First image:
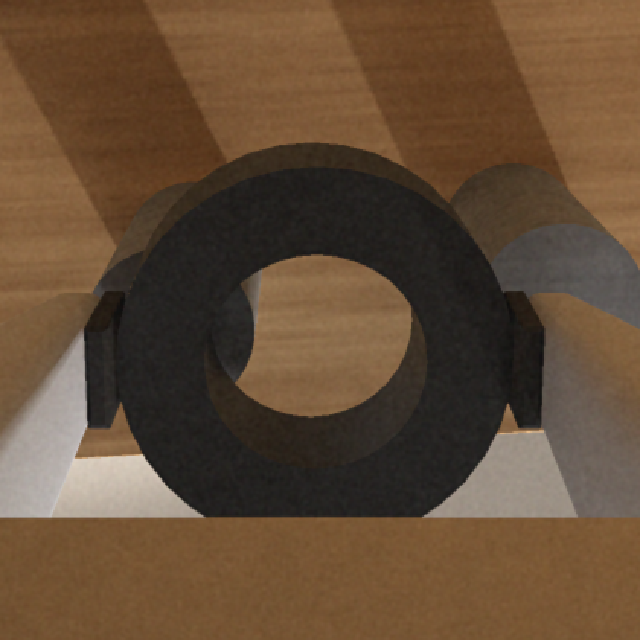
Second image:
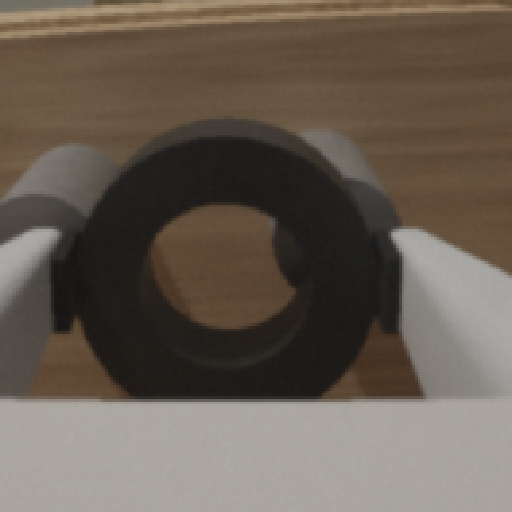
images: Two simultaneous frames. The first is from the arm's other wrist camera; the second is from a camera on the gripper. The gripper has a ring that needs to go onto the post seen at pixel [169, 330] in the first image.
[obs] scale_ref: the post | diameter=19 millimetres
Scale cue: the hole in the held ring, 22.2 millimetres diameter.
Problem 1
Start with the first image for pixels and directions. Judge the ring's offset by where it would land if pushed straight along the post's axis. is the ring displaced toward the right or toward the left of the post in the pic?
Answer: toward the right

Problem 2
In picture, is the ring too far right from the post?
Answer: Yes

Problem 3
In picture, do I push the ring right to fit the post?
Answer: No

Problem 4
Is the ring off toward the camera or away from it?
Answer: toward

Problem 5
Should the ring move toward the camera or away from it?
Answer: away

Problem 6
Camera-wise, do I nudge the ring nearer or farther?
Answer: farther
